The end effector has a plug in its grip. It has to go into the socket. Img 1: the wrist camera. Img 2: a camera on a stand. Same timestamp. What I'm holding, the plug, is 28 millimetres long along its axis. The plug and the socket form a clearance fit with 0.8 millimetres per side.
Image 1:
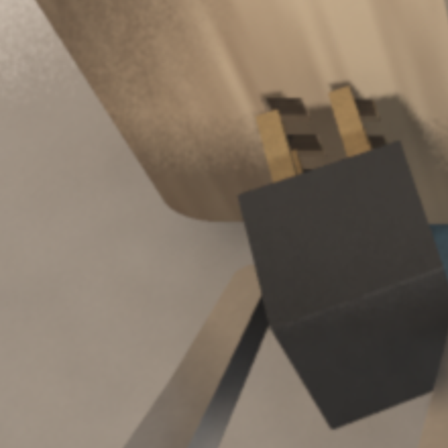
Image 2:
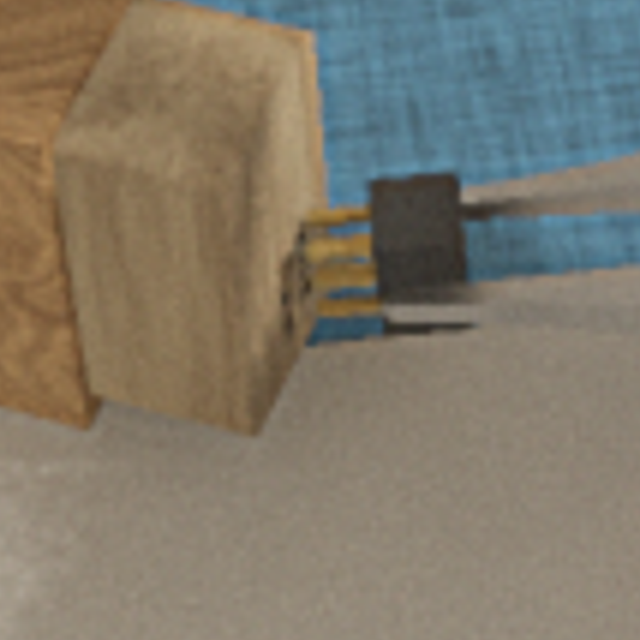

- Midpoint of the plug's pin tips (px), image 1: (322, 147)
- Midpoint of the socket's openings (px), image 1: (335, 145)
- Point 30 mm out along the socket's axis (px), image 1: (290, 384)
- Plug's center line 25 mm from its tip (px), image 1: (377, 330)
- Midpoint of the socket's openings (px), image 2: (295, 280)
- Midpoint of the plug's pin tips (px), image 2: (312, 264)
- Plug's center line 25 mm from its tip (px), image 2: (449, 251)
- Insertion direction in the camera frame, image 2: [-0.94, -0.23, 0.25]
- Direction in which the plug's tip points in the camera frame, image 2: [-1.00, 0.09, 0.02]
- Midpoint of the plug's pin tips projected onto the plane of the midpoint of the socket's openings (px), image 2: (294, 259)
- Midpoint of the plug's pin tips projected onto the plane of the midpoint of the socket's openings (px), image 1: (327, 120)
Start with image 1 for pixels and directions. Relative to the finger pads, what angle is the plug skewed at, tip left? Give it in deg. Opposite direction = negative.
+23
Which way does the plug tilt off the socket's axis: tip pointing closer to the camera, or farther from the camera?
Farther
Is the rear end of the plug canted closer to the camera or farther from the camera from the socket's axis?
Closer
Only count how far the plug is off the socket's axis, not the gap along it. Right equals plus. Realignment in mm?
1 mm
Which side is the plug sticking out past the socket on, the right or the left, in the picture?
left
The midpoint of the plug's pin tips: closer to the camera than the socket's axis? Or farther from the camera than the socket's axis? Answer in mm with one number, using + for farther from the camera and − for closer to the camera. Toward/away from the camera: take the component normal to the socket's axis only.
-5
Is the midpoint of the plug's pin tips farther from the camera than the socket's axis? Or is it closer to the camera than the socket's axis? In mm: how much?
Closer, 5 mm
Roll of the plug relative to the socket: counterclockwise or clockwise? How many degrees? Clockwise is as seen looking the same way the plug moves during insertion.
Counterclockwise, 1°
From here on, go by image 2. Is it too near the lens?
Yes
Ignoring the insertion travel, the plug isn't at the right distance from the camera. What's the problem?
It's too close to the camera.
